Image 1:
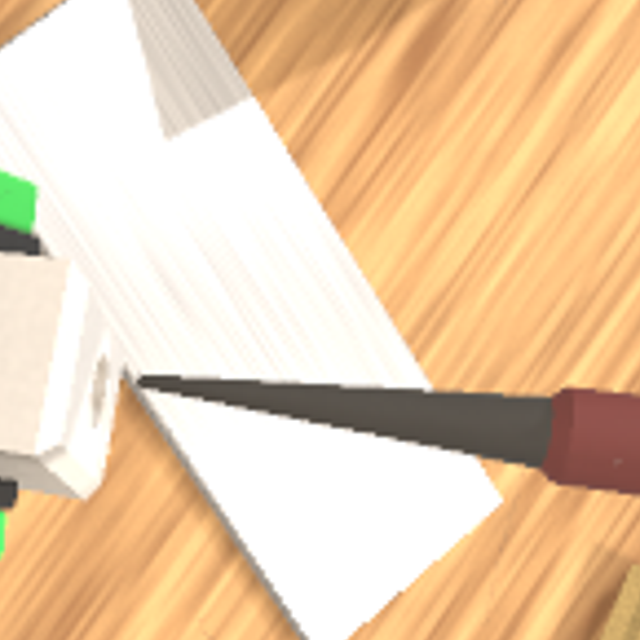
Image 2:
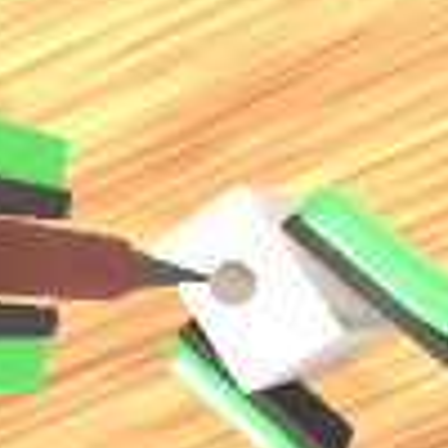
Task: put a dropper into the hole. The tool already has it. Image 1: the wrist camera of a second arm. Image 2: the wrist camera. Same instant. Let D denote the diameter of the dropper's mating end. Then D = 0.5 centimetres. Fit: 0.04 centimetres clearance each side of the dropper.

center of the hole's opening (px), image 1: [98, 392]
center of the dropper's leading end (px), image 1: [138, 380]
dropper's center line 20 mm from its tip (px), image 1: [428, 418]
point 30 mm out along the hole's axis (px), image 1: [556, 455]
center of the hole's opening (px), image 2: [232, 283]
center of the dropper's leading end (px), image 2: [206, 278]
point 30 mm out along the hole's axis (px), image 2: [143, 283]
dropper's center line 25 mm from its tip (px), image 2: [120, 269]
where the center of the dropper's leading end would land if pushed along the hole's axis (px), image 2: [212, 278]
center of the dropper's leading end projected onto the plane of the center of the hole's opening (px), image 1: [106, 376]
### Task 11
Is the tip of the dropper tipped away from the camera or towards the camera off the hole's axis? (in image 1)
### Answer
towards
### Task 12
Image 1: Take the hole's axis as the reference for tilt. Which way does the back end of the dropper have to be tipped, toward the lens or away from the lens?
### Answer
Toward the lens
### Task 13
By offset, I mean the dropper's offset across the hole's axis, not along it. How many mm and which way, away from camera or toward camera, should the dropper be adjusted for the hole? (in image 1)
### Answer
2.1 mm toward the camera.
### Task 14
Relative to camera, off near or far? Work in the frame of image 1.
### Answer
Far
